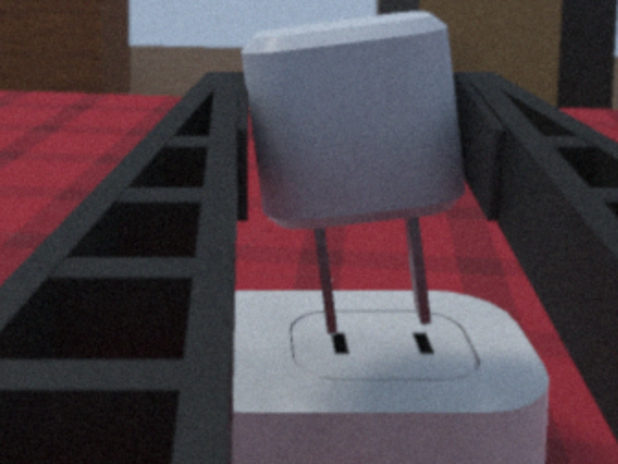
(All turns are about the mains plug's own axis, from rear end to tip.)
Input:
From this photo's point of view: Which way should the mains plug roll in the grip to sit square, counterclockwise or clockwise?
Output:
counterclockwise
